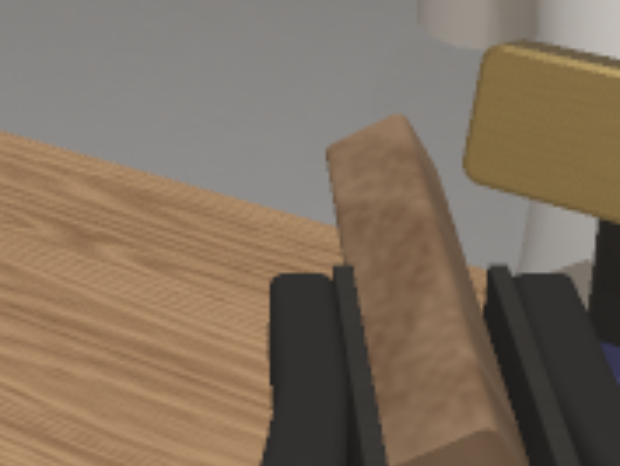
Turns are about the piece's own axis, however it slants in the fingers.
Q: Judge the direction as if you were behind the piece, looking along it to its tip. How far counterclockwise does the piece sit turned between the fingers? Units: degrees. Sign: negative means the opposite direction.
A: 30

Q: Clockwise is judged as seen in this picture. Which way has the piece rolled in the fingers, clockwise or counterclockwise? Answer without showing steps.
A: Counterclockwise

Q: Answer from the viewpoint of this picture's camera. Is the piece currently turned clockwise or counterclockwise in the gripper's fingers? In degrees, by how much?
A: Counterclockwise, 30 deg
